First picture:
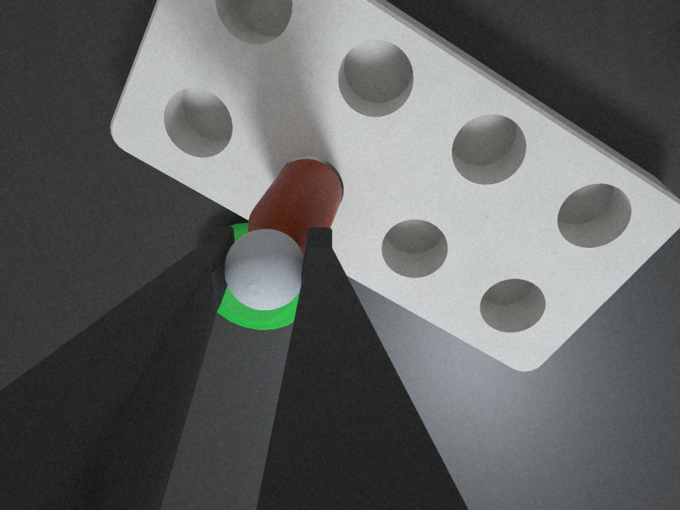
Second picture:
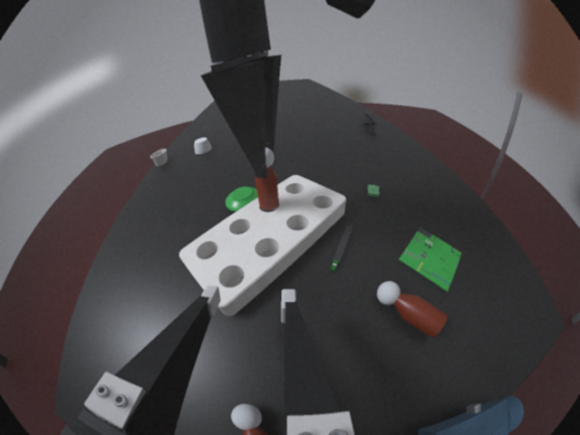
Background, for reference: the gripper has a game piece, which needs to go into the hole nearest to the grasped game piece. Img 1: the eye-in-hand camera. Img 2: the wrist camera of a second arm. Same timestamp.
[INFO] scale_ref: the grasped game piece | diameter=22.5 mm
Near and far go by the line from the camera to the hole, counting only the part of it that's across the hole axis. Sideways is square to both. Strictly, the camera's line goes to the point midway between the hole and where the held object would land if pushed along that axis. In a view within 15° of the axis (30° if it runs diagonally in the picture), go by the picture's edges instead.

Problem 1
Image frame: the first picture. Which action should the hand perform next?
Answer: Tilt the game piece's back end 2 degrees to the right, pivoting on its leading end. Then guide it straight in.
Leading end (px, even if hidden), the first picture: [308, 191]
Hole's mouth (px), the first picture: [309, 188]
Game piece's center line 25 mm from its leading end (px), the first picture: [292, 220]
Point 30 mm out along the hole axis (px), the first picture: [294, 226]
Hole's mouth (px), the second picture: [269, 205]
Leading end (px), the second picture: [269, 203]
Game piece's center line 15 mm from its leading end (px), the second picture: [267, 192]
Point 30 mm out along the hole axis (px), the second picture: [265, 183]
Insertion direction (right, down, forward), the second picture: [0.06, 0.73, 0.68]
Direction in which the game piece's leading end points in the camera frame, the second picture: [0.04, 0.75, 0.66]
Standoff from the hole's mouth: 3 mm
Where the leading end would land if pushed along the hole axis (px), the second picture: [269, 205]
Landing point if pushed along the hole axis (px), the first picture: [309, 188]

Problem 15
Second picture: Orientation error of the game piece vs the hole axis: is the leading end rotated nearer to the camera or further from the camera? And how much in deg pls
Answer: 2 degrees nearer

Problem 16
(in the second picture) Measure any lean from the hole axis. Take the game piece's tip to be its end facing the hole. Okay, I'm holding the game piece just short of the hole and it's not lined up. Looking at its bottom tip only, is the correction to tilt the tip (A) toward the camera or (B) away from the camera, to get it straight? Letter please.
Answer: B
